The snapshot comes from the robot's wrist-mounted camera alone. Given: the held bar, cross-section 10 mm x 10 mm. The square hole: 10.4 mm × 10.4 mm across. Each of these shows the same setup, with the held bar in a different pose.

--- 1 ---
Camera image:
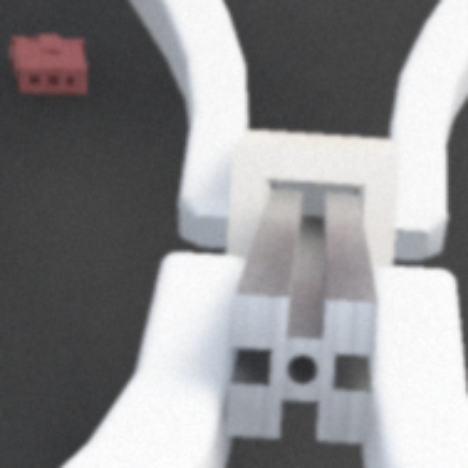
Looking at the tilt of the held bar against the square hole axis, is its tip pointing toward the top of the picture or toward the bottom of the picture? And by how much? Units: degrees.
0°

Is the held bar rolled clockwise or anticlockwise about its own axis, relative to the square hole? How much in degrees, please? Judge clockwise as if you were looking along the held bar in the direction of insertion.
0°

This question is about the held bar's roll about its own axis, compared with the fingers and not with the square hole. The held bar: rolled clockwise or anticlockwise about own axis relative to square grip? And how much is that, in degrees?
0°

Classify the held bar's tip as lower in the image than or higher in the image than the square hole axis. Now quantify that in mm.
0.0 mm
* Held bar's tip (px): x=311, y=234
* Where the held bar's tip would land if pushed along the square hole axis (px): x=311, y=231

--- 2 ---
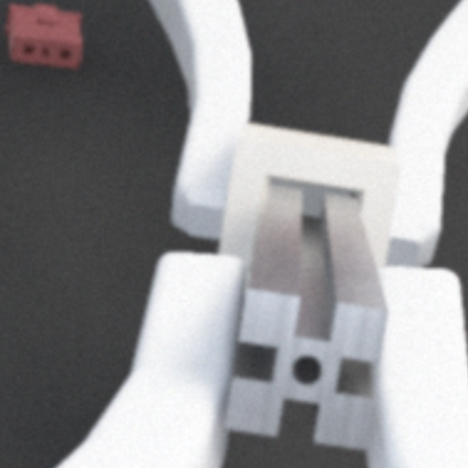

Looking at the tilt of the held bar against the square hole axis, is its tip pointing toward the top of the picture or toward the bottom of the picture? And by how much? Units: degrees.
0°

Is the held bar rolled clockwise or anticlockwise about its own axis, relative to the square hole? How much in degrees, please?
0°

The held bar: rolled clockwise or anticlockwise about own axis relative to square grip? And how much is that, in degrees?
Clockwise, 6°

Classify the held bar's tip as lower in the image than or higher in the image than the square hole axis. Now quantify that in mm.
Higher, 0.1 mm
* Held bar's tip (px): x=305, y=234
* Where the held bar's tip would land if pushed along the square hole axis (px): x=305, y=231

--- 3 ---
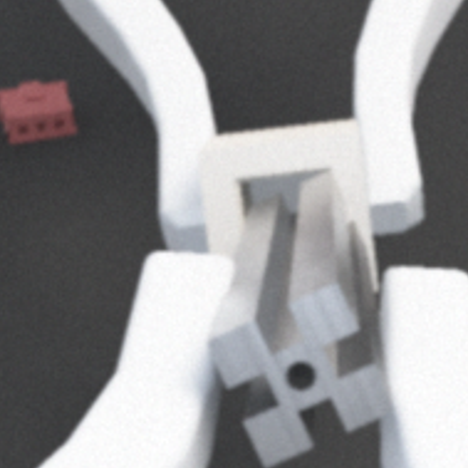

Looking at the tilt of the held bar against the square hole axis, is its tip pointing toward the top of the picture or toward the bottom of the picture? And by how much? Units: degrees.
Up, 1°

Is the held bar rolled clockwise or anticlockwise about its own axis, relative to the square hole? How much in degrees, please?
Anticlockwise, 18°

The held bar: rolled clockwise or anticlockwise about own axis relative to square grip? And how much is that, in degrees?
Anticlockwise, 28°

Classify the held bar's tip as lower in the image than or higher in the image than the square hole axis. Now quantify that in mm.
Higher, 0.2 mm
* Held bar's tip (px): x=309, y=227
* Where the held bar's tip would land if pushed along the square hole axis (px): x=309, y=220

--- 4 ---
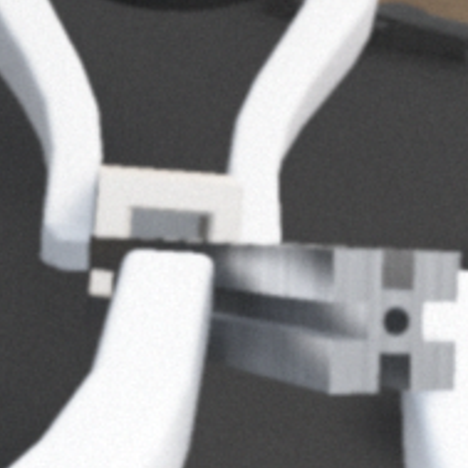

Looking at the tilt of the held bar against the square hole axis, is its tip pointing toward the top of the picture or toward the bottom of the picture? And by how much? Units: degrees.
Down, 4°

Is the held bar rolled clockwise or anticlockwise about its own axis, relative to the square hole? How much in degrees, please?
Anticlockwise, 1°

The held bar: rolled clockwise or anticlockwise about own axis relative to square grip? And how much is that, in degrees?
Anticlockwise, 2°

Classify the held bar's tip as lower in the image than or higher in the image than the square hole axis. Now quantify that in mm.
Higher, 0.4 mm
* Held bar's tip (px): x=131, y=281
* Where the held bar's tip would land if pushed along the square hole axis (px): x=126, y=250

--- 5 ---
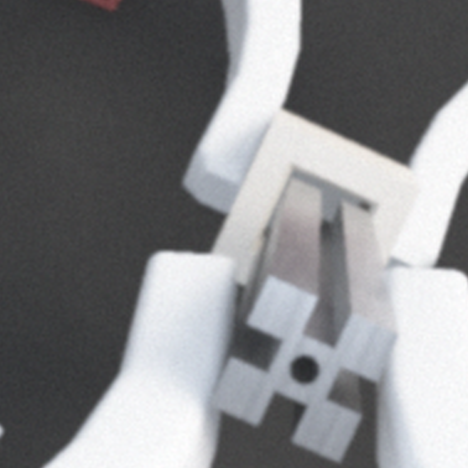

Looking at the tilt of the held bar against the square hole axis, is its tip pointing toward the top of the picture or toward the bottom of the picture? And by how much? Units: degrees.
0°

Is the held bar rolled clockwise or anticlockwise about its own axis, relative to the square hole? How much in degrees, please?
0°

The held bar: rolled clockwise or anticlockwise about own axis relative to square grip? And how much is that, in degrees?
Clockwise, 21°

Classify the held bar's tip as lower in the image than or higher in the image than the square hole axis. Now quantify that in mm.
Lower, 0.1 mm
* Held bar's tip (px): x=312, y=235
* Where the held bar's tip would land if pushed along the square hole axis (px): x=313, y=228

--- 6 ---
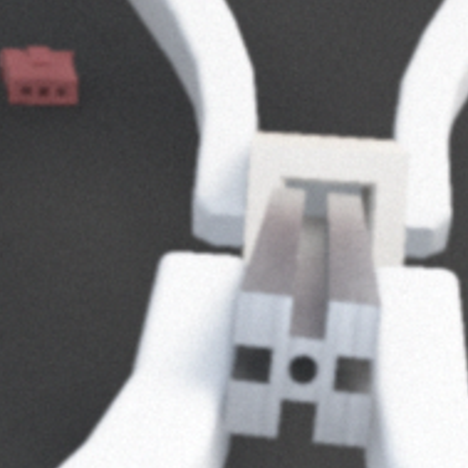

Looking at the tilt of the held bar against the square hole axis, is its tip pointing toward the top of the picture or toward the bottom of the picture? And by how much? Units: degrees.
Up, 1°

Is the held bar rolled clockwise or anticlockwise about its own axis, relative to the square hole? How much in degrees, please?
Clockwise, 3°

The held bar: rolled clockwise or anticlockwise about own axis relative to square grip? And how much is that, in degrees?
Clockwise, 3°

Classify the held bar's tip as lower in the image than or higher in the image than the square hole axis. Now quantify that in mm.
Higher, 0.4 mm
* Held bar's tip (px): x=311, y=234
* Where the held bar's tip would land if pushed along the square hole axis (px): x=310, y=224

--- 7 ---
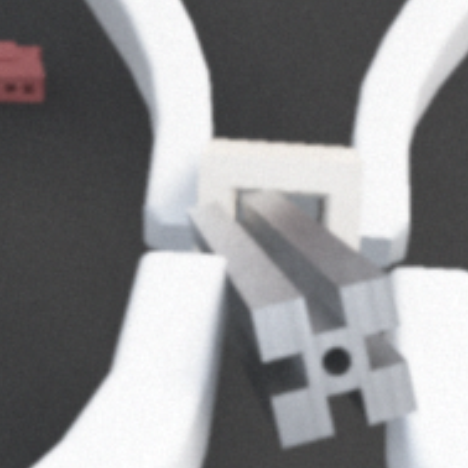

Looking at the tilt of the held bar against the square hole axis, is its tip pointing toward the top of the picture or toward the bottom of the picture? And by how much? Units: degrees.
Down, 1°

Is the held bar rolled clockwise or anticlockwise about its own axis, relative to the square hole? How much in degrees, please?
Anticlockwise, 16°

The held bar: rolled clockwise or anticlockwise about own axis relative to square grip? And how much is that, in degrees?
Anticlockwise, 16°

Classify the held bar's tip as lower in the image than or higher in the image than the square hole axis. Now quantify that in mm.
Higher, 0.7 mm
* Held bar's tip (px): x=238, y=241
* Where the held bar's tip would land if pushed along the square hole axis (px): x=240, y=234
